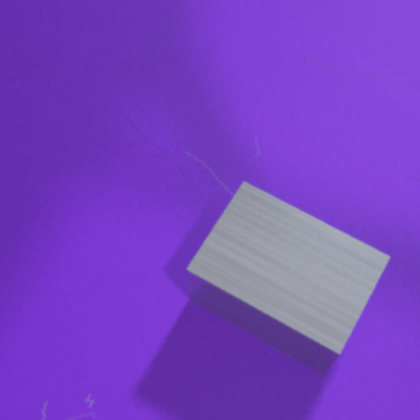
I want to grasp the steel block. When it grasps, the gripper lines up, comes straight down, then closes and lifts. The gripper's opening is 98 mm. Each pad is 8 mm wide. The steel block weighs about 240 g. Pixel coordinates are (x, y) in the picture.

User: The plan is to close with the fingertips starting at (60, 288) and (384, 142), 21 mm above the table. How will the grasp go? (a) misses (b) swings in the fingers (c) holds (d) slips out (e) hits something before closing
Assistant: d
